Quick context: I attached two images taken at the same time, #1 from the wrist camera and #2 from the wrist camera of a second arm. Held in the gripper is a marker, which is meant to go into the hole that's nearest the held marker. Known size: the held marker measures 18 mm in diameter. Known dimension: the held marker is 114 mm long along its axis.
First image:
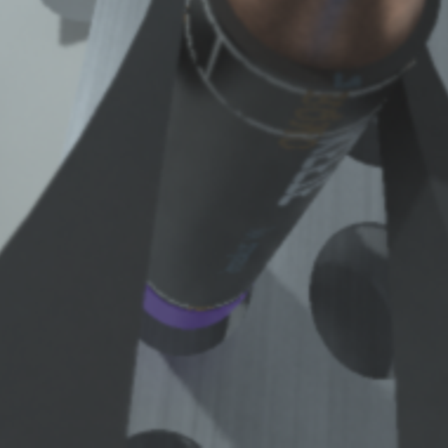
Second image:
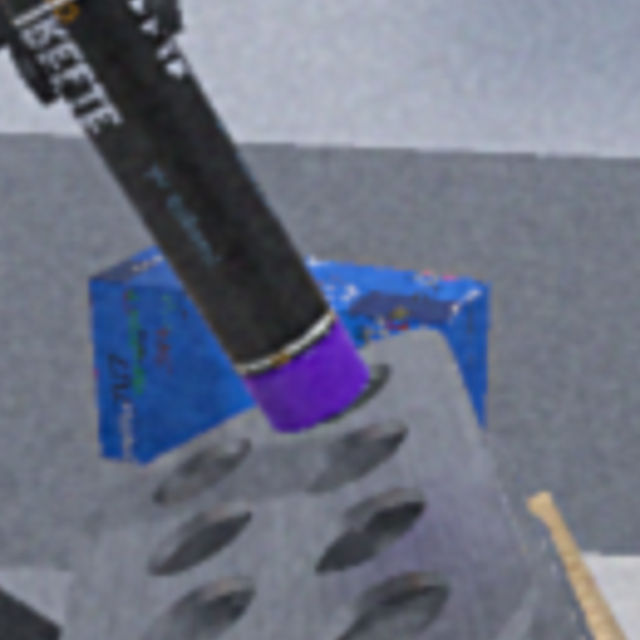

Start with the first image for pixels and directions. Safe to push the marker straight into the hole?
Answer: Yes. It's lined up and straight, so guide it straight in.
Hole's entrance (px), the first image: (185, 272)
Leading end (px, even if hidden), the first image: (190, 252)
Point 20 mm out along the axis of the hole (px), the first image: (202, 233)
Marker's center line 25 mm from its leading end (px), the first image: (216, 196)
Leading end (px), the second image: (323, 403)
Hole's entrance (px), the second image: (352, 456)
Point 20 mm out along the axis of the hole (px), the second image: (290, 353)
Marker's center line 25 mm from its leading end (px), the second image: (241, 269)
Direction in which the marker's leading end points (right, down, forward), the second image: [0.45, 0.76, 0.46]
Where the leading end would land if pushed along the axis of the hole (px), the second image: (354, 455)
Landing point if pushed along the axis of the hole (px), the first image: (182, 271)
